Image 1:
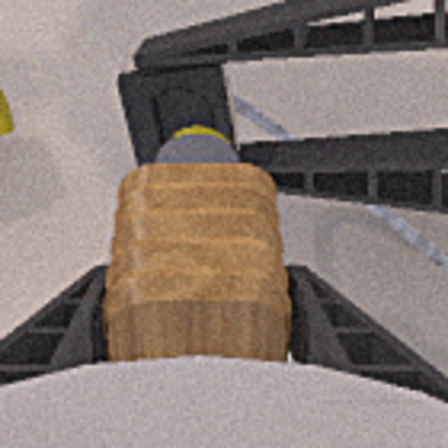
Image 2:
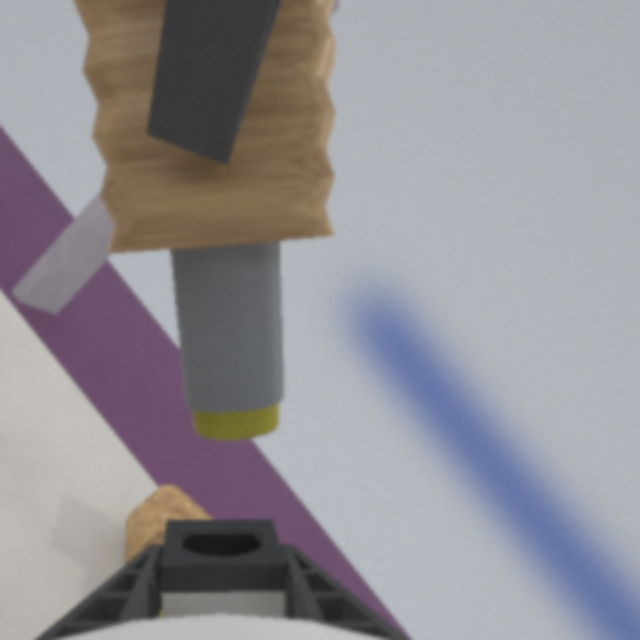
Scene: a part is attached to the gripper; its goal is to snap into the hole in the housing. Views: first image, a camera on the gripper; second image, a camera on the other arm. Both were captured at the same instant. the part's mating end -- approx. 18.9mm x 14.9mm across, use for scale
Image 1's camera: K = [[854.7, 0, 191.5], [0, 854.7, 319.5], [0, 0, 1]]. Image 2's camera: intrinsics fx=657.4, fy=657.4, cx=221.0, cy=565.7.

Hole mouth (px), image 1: (178, 124)
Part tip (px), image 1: (197, 158)
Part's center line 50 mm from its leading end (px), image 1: (197, 284)
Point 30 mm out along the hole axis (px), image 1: (168, 174)
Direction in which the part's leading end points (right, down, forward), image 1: [0.00, -0.66, 0.75]
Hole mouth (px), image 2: (221, 539)
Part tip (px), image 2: (236, 428)
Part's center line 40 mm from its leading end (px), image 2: (223, 224)
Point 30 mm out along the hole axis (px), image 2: (222, 419)
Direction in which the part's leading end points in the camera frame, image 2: [0.07, 0.88, 0.46]
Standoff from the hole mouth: 0.0298 m
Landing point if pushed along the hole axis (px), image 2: (235, 551)
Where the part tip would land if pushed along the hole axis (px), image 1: (203, 110)
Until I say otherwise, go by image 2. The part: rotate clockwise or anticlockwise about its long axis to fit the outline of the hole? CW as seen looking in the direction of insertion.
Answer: Anticlockwise
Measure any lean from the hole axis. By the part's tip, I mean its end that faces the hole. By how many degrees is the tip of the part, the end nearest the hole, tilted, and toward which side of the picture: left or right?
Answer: 4° to the right
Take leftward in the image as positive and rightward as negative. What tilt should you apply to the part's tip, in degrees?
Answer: 4°
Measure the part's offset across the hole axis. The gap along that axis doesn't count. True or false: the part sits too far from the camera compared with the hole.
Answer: False
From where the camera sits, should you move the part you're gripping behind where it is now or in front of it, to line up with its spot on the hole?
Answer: Behind
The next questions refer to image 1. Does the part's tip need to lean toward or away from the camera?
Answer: It needs to lean away from the camera.
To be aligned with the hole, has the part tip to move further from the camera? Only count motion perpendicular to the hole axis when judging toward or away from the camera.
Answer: Yes
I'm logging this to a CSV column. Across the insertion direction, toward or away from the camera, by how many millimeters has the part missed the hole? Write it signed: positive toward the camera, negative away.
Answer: 5.4
